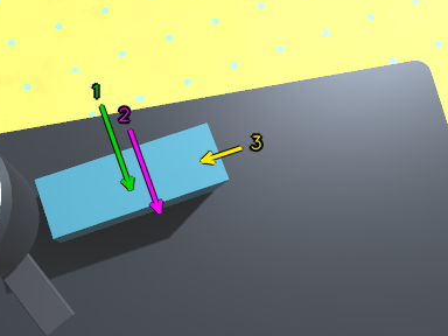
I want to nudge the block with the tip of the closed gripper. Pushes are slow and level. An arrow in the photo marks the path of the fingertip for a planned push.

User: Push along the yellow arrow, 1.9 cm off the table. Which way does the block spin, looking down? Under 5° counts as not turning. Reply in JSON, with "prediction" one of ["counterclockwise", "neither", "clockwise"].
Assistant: {"prediction": "neither"}
